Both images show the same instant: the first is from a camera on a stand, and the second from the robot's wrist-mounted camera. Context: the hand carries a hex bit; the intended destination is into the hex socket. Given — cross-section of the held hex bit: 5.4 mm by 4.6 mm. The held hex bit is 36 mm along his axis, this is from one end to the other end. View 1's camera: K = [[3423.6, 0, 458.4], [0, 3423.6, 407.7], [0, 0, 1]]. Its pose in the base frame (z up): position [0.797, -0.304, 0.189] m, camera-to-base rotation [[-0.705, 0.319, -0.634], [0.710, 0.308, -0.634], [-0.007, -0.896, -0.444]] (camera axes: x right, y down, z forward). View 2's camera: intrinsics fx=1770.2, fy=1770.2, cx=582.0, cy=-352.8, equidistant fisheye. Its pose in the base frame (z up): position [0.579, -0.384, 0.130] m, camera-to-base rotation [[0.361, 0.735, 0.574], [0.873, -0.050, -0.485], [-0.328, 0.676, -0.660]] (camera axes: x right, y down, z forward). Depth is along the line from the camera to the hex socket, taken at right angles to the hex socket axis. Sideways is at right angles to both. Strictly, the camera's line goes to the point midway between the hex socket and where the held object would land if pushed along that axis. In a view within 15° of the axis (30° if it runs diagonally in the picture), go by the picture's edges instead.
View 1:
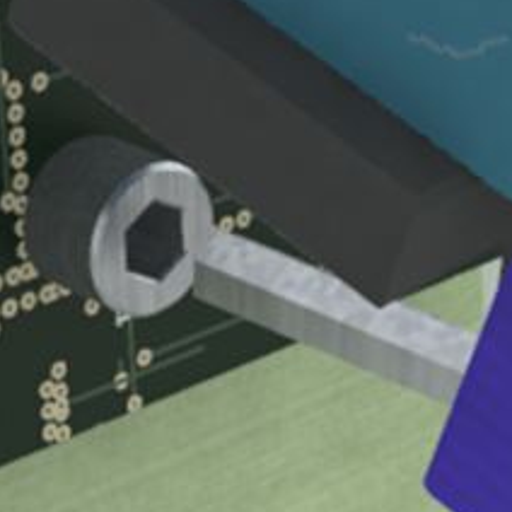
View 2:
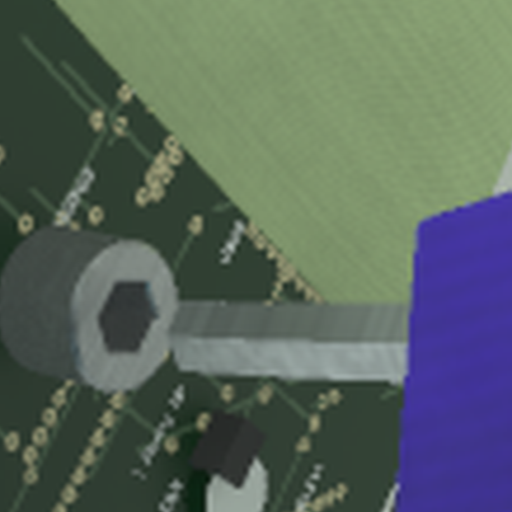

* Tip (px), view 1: (213, 264)
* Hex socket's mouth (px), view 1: (156, 241)
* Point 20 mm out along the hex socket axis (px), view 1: (365, 330)
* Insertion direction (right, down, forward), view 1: [-0.71, -0.31, 0.63]
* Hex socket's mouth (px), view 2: (128, 318)
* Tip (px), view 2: (191, 335)
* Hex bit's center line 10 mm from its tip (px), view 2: (305, 340)
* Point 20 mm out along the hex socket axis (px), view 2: (368, 373)
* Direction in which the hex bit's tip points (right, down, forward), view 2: [-0.84, 0.21, 0.50]
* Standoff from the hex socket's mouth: 5.7 mm
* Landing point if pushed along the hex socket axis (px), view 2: (128, 320)
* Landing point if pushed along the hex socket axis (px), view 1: (156, 240)
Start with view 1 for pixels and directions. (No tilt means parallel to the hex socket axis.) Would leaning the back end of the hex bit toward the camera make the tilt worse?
No
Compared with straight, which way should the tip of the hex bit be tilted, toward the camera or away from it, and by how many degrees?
Away from the camera, 10°
